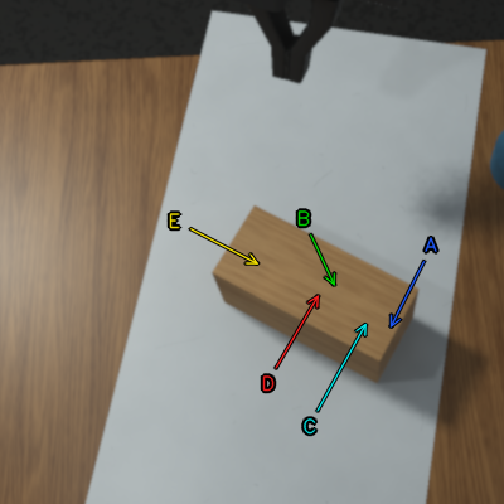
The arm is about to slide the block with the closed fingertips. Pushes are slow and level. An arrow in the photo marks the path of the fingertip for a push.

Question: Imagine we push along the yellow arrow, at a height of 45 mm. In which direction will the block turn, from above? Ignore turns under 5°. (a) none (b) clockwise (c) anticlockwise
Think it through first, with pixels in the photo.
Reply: The push goes from (190, 228) to (257, 263).
In the photo, it goes mostly right.
The center of mass is at (316, 296). Projected to the push's height, it's at (316, 291).
The push's line passes through the center of mass.
Pushing right, through the center of mass, slides it with almost no turn.
Answer: a
